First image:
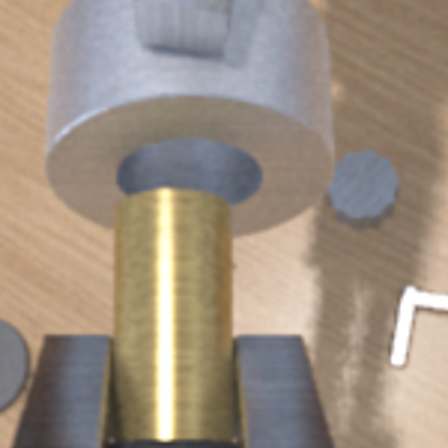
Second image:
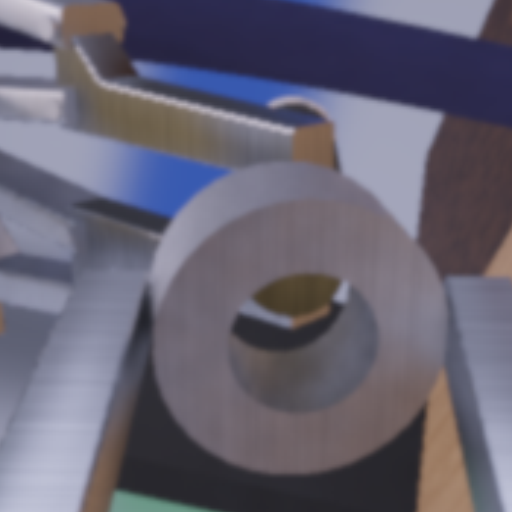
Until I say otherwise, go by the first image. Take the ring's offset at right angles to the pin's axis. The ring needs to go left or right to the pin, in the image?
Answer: Left

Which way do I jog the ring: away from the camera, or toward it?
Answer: away

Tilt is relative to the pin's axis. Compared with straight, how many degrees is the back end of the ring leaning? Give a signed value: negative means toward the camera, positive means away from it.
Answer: +9°
